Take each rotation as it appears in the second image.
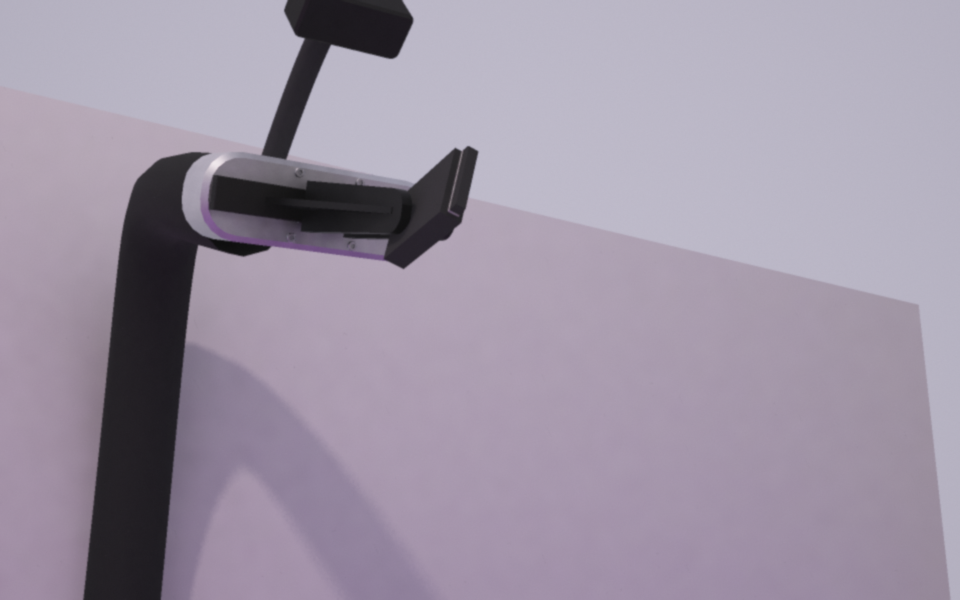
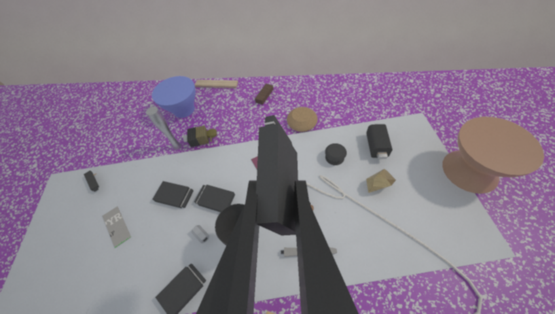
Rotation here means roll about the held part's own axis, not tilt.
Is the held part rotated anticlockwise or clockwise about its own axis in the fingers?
Anticlockwise
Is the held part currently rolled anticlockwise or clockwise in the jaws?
Anticlockwise
